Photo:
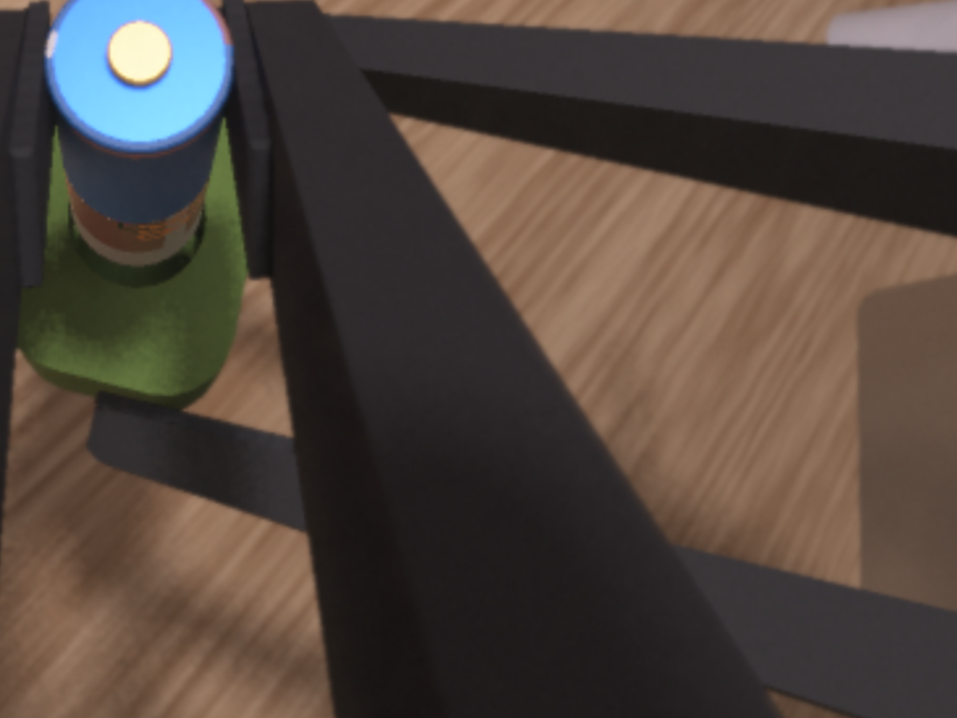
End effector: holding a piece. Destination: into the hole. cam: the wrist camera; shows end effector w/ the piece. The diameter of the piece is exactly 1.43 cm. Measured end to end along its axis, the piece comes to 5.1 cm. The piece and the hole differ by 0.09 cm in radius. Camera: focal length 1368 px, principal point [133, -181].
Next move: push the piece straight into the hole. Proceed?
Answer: Yes. It's lined up and straight, so push it straight in.
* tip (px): [136, 197]
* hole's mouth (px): [137, 215]
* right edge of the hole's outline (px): [206, 215]
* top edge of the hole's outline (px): [137, 145]
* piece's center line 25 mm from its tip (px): [137, 139]
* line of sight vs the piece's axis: 12°
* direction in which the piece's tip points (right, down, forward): [0.00, 0.46, 0.89]
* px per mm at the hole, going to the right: 8.7
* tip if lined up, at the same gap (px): [136, 193]
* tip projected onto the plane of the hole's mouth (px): [137, 219]
